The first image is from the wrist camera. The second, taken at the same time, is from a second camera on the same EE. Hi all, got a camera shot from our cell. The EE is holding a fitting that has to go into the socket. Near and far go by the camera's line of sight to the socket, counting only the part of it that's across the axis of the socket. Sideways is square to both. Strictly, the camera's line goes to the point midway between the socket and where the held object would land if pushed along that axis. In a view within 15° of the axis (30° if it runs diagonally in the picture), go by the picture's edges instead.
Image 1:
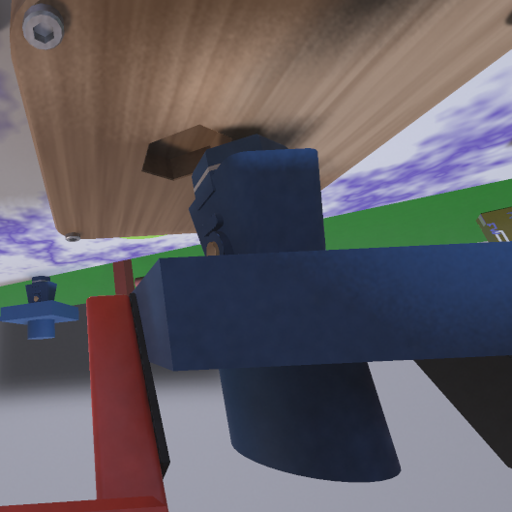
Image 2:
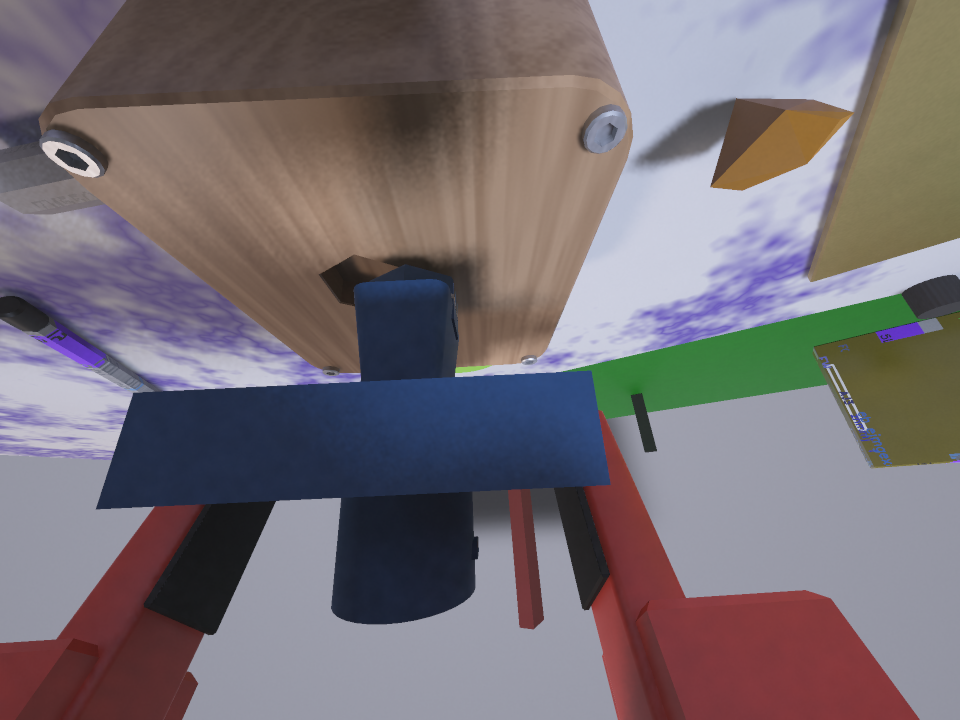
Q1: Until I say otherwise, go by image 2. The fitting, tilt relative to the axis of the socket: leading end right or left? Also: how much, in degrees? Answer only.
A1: 0.3 degrees left
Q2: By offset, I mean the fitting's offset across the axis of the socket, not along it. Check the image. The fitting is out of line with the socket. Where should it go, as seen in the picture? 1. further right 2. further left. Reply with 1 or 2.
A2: 2
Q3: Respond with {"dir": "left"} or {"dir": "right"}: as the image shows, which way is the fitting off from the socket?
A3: {"dir": "right"}
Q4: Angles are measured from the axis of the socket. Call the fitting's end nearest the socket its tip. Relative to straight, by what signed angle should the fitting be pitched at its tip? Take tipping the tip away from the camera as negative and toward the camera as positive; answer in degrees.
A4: -3.4°
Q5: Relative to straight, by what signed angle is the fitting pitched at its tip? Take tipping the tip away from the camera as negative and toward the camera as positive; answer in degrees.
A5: +3.4°
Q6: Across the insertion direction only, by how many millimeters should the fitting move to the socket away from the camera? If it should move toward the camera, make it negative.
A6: +5 mm
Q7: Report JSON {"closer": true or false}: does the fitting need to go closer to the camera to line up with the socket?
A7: {"closer": false}
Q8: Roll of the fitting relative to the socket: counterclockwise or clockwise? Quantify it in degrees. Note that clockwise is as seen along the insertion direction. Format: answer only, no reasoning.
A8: 0.7 degrees counterclockwise
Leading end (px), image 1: [236, 159]
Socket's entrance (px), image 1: [185, 156]
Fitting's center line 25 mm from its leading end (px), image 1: [263, 275]
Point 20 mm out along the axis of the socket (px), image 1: [202, 239]
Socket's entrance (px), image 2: [371, 287]
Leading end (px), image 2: [415, 291]
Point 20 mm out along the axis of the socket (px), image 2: [363, 373]
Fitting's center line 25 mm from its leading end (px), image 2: [412, 410]
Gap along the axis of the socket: 3 mm
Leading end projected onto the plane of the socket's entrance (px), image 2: [415, 279]
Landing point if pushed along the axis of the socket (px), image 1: [232, 148]
